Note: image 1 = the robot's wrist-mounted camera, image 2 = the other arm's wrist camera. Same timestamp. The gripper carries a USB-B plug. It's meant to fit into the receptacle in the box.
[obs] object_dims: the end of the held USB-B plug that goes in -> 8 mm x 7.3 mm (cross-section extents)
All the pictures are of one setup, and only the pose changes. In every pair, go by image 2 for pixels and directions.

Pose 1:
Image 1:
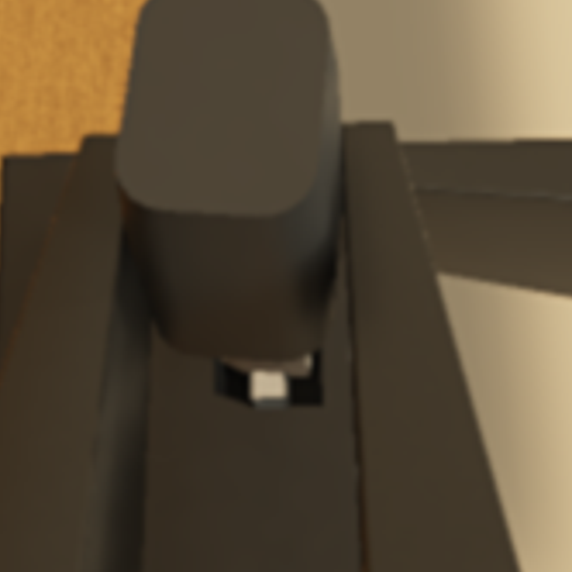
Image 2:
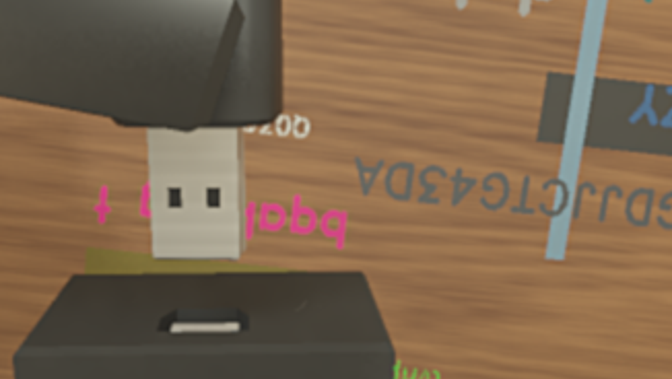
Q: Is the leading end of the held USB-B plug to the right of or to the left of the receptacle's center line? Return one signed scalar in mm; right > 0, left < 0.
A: 0
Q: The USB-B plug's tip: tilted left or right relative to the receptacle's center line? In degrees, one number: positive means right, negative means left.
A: 0
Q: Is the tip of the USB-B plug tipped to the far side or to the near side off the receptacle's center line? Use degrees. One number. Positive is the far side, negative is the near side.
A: 0
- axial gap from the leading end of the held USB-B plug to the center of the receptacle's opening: 7 mm

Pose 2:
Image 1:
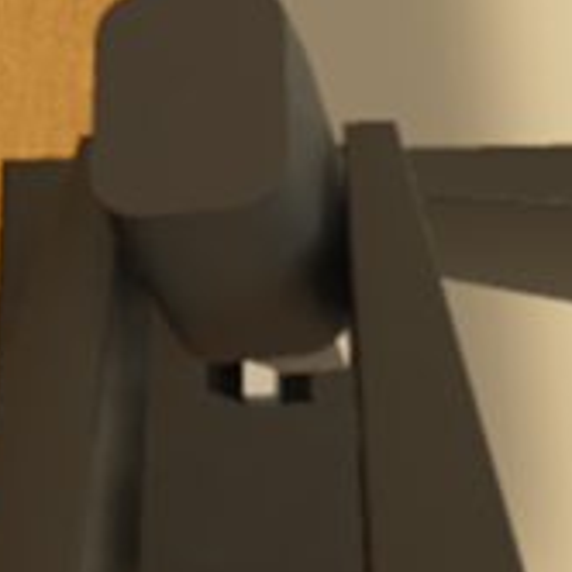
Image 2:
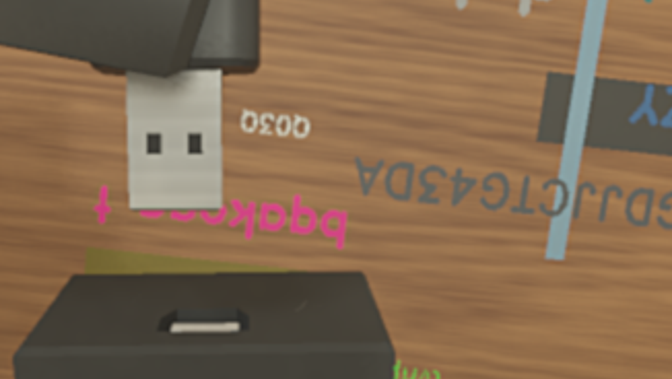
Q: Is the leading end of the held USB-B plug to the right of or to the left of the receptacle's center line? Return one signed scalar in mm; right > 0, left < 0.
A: -2
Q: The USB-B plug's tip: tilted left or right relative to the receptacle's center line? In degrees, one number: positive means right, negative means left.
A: -1
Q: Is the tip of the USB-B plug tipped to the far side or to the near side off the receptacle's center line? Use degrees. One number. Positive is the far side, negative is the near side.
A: -7
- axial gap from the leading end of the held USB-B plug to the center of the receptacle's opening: 11 mm

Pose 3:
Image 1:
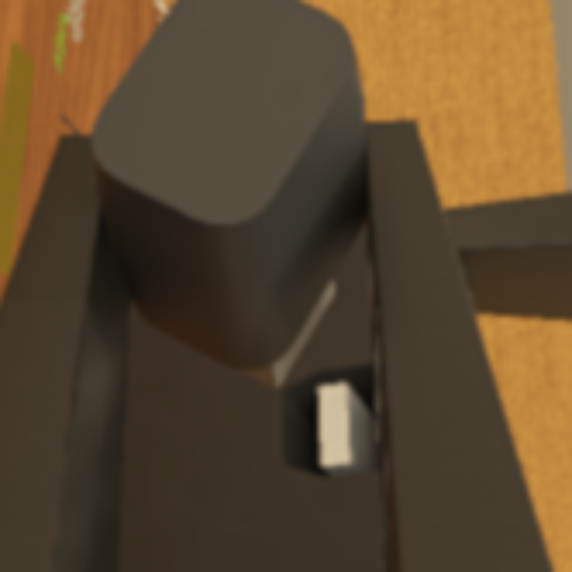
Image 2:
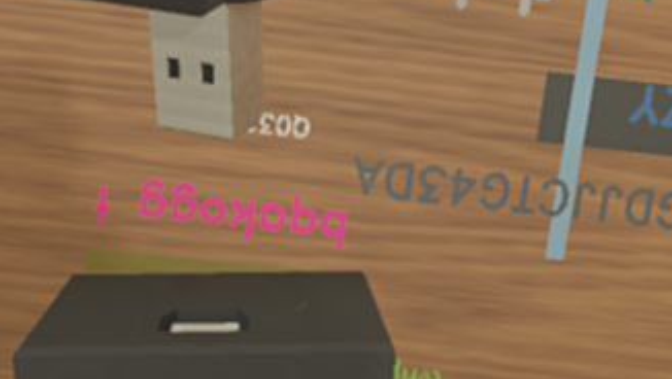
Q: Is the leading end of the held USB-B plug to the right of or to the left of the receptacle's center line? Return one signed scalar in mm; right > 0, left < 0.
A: 2
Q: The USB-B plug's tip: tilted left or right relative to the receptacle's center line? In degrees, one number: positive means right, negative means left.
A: 2
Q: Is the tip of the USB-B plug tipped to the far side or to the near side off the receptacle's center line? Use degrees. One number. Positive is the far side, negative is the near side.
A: 14
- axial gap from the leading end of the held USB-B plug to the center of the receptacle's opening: 19 mm

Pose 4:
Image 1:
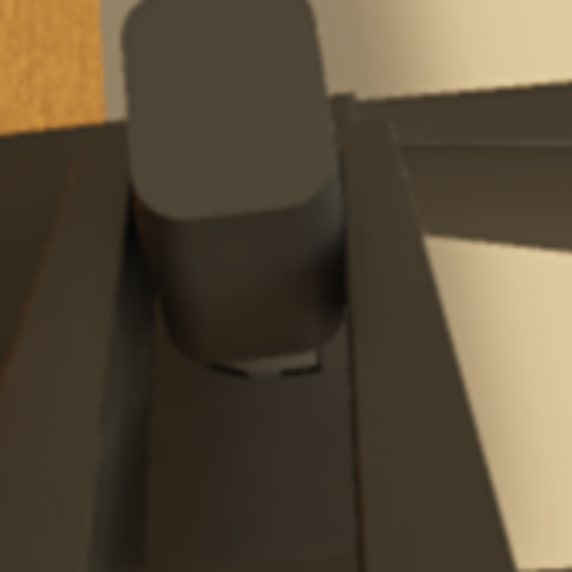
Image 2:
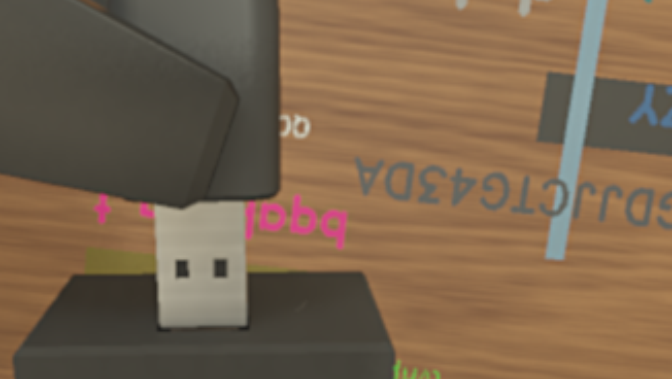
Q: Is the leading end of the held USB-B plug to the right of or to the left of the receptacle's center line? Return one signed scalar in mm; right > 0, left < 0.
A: 0
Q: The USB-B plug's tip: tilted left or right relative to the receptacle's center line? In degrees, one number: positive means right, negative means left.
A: 0
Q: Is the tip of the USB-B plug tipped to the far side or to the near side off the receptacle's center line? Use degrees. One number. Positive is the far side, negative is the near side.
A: 0
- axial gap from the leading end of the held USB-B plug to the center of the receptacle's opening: 0 mm

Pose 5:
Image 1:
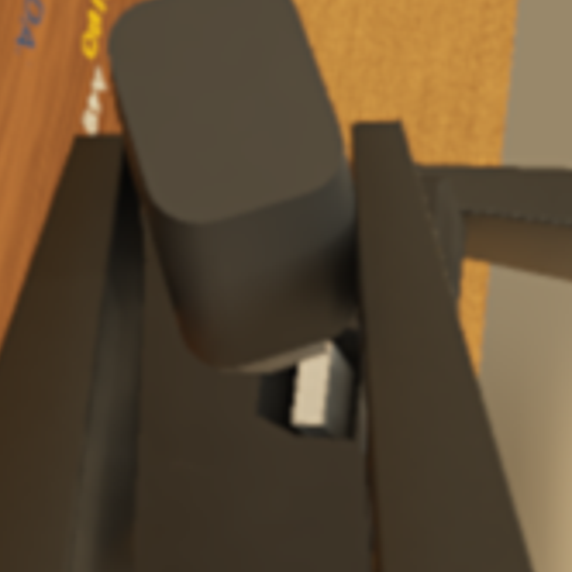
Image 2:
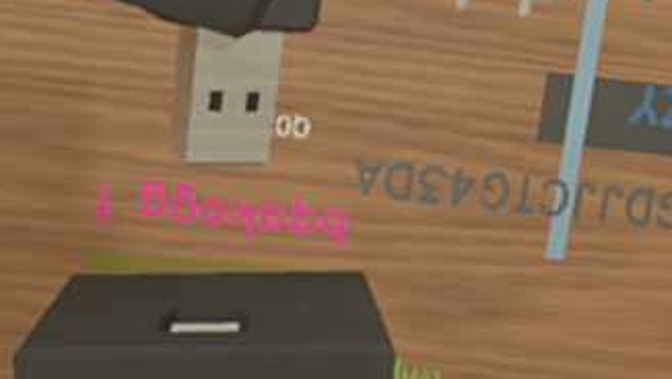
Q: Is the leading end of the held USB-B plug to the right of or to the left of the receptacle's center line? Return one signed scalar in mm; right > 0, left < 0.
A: 1
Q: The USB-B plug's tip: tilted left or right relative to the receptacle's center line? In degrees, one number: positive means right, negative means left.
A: -7
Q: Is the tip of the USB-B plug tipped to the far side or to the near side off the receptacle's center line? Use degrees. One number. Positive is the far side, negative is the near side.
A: 8
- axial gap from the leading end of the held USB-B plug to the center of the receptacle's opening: 16 mm

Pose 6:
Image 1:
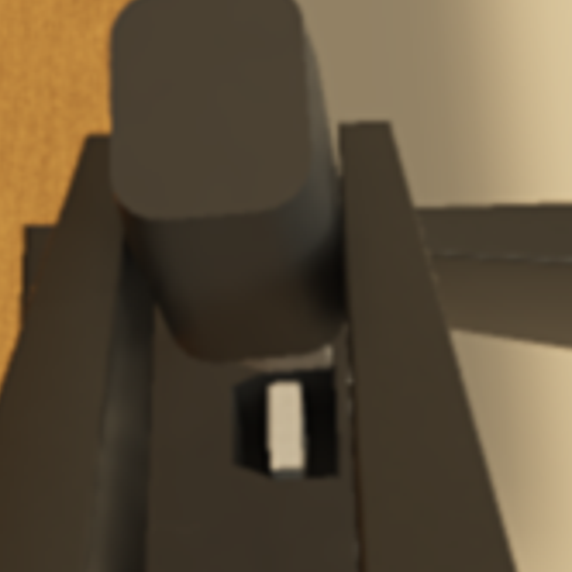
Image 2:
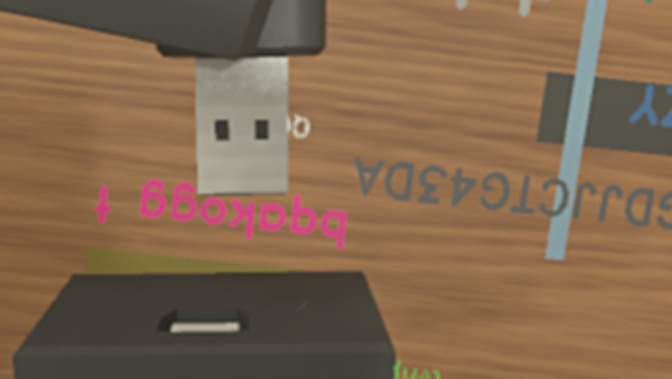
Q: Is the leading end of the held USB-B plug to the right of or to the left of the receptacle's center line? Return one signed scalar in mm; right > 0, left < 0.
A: 4
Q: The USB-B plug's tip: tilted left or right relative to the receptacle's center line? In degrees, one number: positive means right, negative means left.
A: 0
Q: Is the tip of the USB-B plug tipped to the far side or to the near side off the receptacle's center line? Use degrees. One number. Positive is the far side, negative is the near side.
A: -3
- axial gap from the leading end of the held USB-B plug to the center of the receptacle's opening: 12 mm
